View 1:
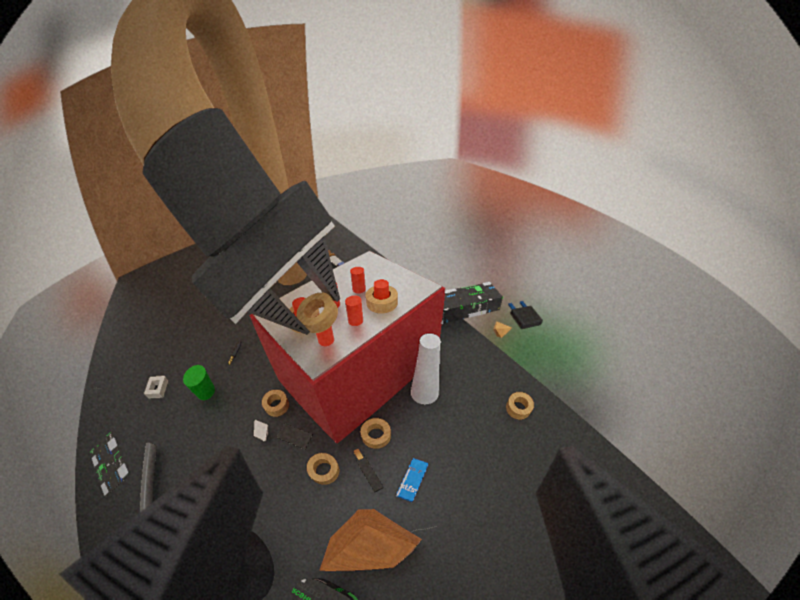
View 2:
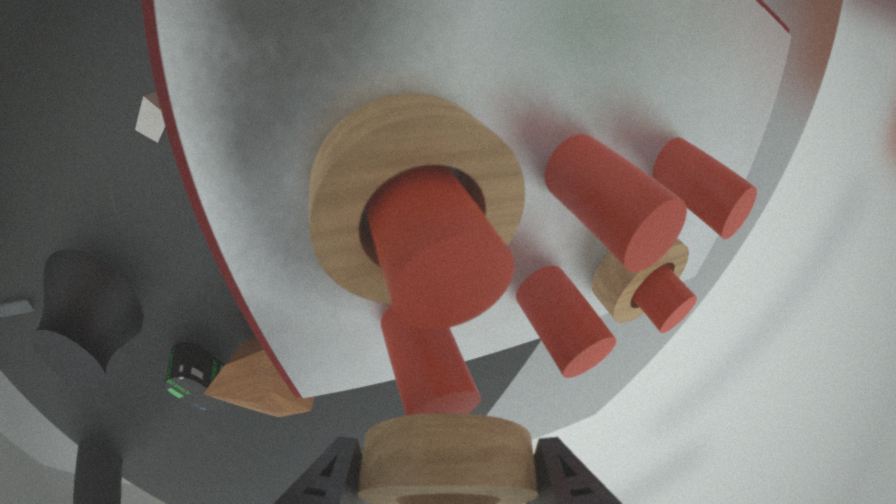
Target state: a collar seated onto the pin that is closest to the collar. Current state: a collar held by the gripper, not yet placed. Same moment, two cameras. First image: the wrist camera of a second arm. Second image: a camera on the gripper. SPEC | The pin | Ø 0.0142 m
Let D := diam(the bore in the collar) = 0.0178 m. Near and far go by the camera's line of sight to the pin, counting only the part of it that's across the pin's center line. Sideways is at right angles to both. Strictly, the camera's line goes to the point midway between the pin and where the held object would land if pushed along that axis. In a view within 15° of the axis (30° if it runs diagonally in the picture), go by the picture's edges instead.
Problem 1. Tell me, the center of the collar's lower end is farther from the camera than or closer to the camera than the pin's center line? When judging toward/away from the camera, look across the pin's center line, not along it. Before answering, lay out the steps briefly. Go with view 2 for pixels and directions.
View 2: leading end at (448, 444), pin at (445, 410)
View 1: leading end at (320, 316), pin at (321, 319)
Let g be the gap along the axis, d the offset away from view 2's camera, and s the offset to the right in view 2
s ≈ -1.7 mm
In view 2 it looks 6.3 mm out along the axis: 0.93 g + 0.36 d + 0.01 s = 6.3
In view 1 it looks 2.6 mm out along the axis: 0.76 g - 0.53 d + 0.38 s = 2.6
Solving: g = 5.9 mm, d = 2.3 mm
Answer: farther
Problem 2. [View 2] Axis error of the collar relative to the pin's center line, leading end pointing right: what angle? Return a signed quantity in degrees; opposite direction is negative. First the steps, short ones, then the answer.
Leading end at (448, 444)
10 mm back along its center line: (448, 496)
If it were straight, that would be at (467, 493)
The difference has a component of 18.7 px left
At about 5.82 px/mm, that's 18.7 / 5.82 = 3.2 mm
Its tail end leans asin(3.2 / 10) = 19° that way, so its leading end points right
Answer: 19
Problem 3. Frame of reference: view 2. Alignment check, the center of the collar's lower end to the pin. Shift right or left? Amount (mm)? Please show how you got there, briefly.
Leading end at (448, 444), pin at (445, 410)
Gap along the axis ≈ 5.9 mm
Pushed straight on, it lands at (437, 417)
Its miss has a component of 9.1 px left
Scale that way ≈ 5.31 px/mm
Offset = 9.1 / 5.31 = 1.7 mm
Answer: right, 1.7 mm
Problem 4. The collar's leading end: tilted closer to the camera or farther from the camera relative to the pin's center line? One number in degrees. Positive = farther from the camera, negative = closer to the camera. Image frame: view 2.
5
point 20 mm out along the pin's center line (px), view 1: (316, 300)
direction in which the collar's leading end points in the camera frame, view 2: [0.00, -0.62, 0.78]
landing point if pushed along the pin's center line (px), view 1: (321, 322)
